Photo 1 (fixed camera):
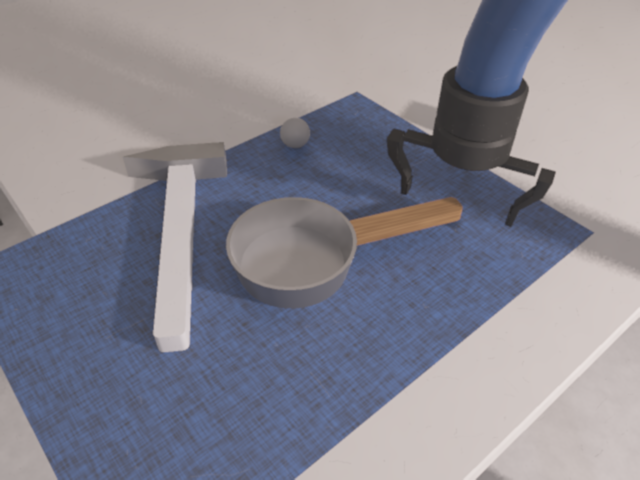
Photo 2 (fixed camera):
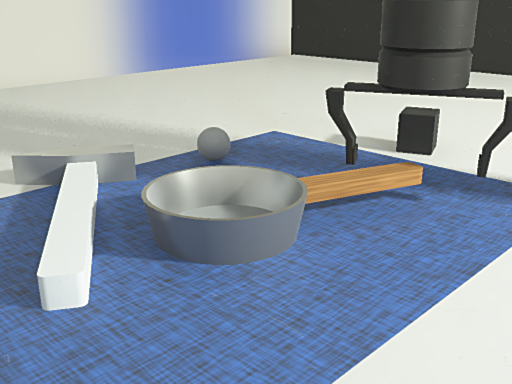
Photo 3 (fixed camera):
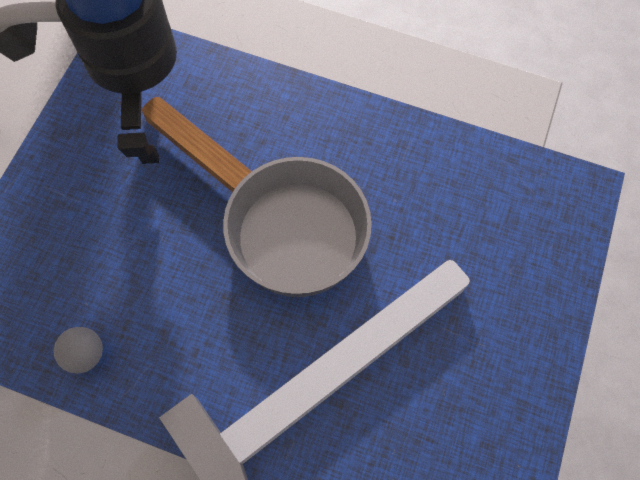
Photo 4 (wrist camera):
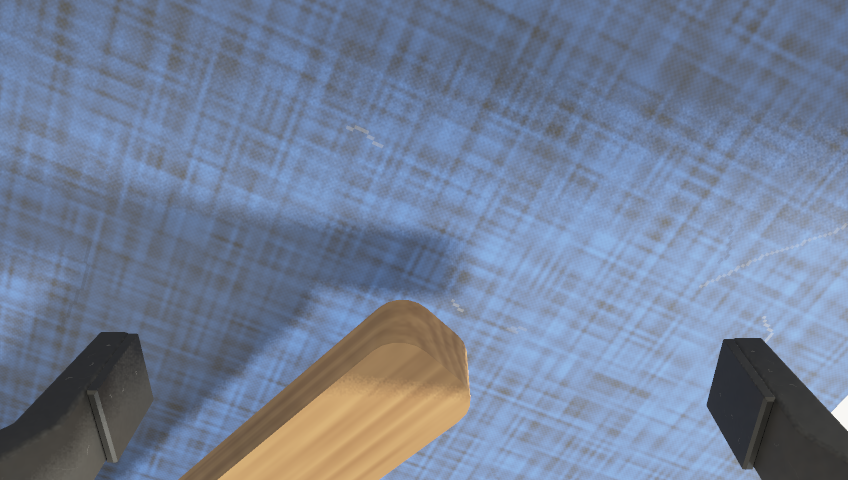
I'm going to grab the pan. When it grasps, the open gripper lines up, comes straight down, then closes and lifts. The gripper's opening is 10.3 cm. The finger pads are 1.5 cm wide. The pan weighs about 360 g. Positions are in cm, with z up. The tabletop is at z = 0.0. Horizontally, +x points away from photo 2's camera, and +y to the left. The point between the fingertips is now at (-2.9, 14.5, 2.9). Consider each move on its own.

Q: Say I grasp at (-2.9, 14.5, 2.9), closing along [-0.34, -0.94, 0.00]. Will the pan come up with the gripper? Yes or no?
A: No

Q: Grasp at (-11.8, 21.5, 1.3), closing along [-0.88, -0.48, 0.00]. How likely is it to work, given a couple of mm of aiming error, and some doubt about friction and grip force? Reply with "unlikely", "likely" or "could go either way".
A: unlikely
